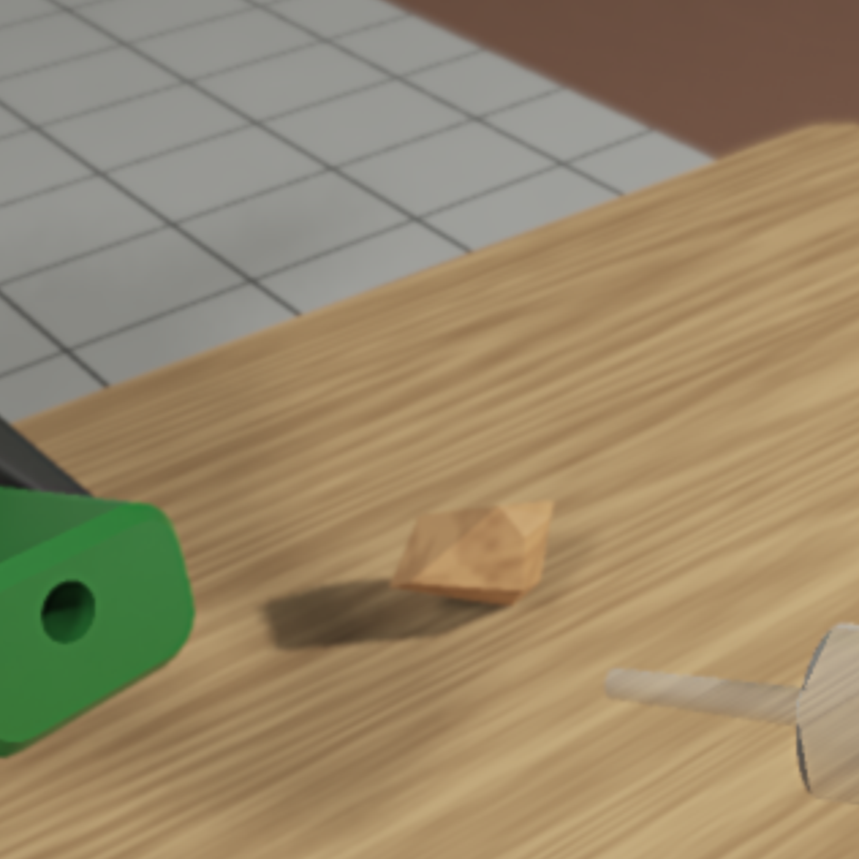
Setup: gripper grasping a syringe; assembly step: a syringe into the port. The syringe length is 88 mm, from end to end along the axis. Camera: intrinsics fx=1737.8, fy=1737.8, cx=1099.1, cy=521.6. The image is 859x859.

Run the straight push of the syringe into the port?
Yes. It's lined up and straight, so slide it straight in.
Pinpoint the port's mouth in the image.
(68, 611)
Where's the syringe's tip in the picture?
(612, 683)
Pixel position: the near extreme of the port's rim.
(41, 608)
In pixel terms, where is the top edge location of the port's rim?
(75, 580)
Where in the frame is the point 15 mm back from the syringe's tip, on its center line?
(756, 701)
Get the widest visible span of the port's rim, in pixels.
65 px
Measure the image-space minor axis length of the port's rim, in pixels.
53 px
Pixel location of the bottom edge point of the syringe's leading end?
(610, 699)
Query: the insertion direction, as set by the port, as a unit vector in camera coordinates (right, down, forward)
[-0.96, -0.09, 0.28]
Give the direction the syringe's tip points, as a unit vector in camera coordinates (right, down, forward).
[-0.96, -0.09, 0.26]
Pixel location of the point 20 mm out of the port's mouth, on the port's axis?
(223, 632)
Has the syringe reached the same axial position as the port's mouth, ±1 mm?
No
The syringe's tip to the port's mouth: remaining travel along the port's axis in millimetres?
64.7 mm
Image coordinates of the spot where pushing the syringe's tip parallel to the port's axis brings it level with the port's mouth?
(76, 613)
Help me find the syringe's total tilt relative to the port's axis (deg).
1.4°
